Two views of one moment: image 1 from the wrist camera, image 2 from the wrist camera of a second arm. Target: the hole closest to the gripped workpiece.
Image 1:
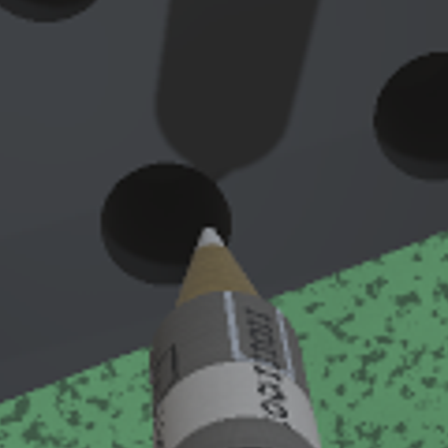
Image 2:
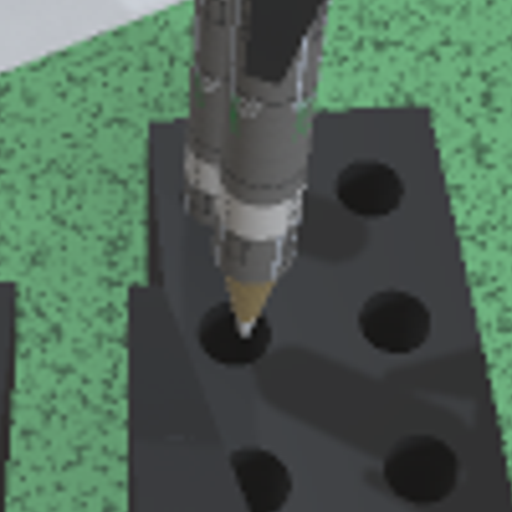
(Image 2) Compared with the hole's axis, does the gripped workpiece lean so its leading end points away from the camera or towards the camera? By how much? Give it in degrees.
away, 0.1°
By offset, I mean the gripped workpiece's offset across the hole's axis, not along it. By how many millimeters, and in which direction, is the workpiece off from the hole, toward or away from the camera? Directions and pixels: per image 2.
4.8 mm toward the camera
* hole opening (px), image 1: (166, 225)
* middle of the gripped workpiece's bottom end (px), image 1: (208, 234)
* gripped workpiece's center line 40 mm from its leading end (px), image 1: (231, 407)
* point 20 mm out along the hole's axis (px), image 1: (171, 297)
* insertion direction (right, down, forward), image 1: [-0.09, -0.52, 0.85]
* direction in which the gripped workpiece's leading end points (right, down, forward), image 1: [-0.09, -0.53, 0.84]
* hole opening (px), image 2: (234, 333)
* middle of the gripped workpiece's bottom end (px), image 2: (244, 332)
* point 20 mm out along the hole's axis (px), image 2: (240, 282)
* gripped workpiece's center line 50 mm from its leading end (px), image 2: (260, 188)
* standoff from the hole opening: 9.2 mm
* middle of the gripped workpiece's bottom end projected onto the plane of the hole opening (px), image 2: (241, 354)
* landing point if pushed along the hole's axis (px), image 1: (204, 202)
